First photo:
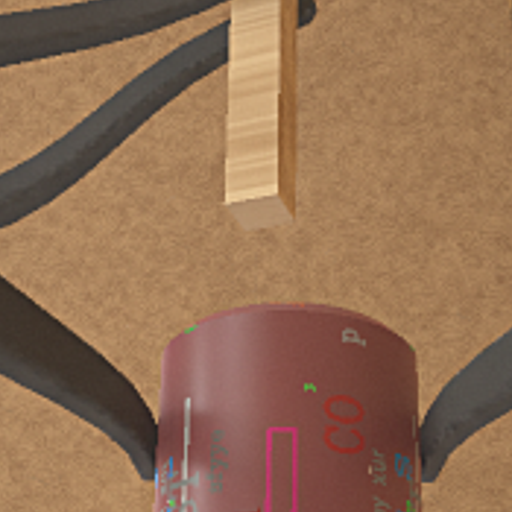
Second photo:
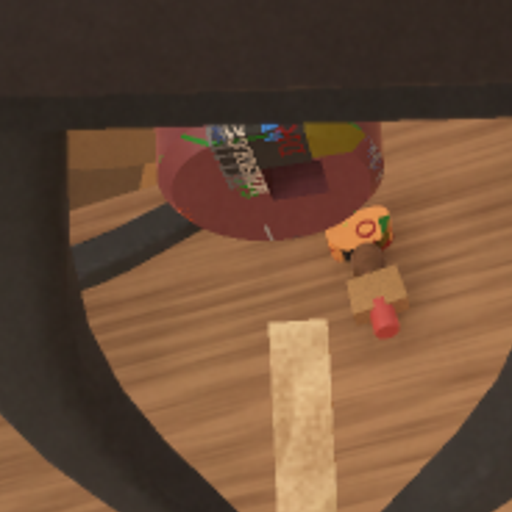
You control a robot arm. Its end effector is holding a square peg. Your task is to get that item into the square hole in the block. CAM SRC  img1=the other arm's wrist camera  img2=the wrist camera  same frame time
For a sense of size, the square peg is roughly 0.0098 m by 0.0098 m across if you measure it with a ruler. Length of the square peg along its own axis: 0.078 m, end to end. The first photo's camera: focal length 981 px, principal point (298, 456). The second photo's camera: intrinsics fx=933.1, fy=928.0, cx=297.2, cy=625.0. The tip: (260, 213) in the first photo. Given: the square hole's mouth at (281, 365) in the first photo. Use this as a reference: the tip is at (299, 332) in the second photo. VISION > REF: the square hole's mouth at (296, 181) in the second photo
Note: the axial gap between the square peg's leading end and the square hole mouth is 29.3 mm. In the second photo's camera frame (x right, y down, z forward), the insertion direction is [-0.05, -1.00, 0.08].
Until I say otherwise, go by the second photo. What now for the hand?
Turn the square peg 7° anticlockwise, as seen from its rear end. Move the square peg 0.8 mm to the right and 3.9 mm further from the camera. Then push it straight in.
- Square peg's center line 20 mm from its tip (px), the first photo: (262, 116)
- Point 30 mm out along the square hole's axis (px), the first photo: (283, 208)
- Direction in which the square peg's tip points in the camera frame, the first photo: [-0.01, 0.95, -0.30]
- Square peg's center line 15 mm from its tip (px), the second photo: (303, 417)
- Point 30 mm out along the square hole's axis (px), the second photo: (304, 344)
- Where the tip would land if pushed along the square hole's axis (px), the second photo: (290, 168)
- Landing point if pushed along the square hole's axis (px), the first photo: (257, 366)
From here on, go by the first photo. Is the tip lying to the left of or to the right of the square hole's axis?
Left
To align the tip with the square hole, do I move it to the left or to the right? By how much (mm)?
3.9 mm right
